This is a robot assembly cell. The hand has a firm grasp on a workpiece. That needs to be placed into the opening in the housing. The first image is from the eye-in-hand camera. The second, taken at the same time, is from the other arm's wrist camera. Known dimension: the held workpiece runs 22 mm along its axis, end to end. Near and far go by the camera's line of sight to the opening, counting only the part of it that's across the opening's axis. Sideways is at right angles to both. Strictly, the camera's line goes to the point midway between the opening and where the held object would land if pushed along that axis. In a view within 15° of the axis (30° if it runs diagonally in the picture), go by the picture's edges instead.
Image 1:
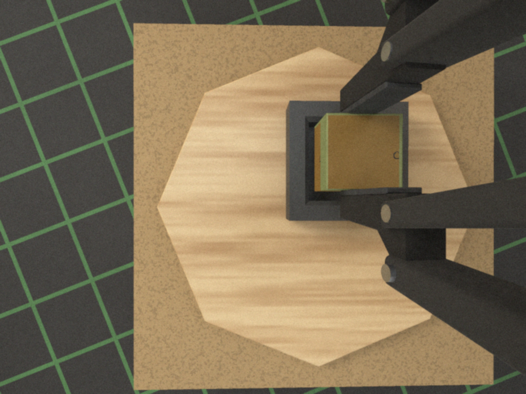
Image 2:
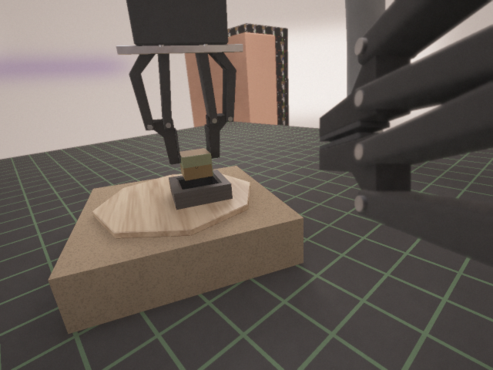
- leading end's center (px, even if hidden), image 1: x=346, y=159
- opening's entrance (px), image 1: x=349, y=160
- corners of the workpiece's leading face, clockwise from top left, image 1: x=315, y=128, x=377, y=128, x=376, y=190, x=315, y=190
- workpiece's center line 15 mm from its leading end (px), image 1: x=358, y=154
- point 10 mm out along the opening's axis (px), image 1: x=356, y=158
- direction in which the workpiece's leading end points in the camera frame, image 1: [-0.03, -0.01, 1.00]
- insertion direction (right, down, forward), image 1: [-0.03, 0.00, 1.00]
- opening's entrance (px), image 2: x=198, y=180
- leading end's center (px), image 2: x=197, y=174
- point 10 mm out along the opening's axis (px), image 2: x=196, y=170
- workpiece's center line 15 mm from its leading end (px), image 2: x=195, y=159
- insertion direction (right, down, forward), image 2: [0.06, 0.94, 0.34]
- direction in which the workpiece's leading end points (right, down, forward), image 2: [0.07, 0.94, 0.34]
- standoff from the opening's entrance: 5 mm
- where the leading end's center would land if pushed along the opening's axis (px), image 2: x=197, y=179
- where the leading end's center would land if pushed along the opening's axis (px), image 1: x=343, y=160
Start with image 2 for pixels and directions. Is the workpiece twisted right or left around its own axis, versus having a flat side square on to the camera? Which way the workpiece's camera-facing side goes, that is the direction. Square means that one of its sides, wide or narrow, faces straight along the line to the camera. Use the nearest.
right
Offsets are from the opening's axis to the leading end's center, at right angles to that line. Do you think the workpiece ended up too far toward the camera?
No
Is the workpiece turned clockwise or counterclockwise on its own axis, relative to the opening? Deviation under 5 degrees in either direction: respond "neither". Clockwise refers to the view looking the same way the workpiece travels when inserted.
neither
